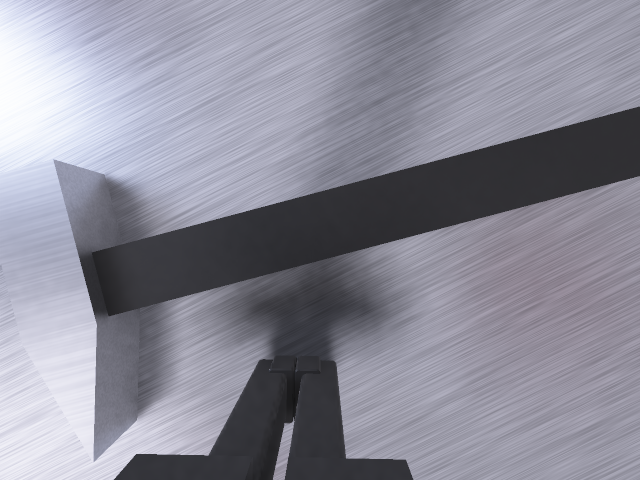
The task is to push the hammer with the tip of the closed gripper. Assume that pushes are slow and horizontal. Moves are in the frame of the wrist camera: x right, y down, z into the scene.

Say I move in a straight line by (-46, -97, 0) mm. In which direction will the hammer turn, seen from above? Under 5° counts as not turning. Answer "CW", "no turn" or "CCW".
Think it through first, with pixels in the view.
The push goes from (297, 379) to (183, 140).
In the view, it goes mostly up.
The center of mass is at (111, 273).
The push's line passes right of the center of mass.
Pushing up, right of the center of mass, turns it counterclockwise.
Answer: CCW

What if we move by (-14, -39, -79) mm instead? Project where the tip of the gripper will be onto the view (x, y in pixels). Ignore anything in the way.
(182, 348)

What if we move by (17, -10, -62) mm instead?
(354, 454)

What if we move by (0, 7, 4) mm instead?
(297, 392)
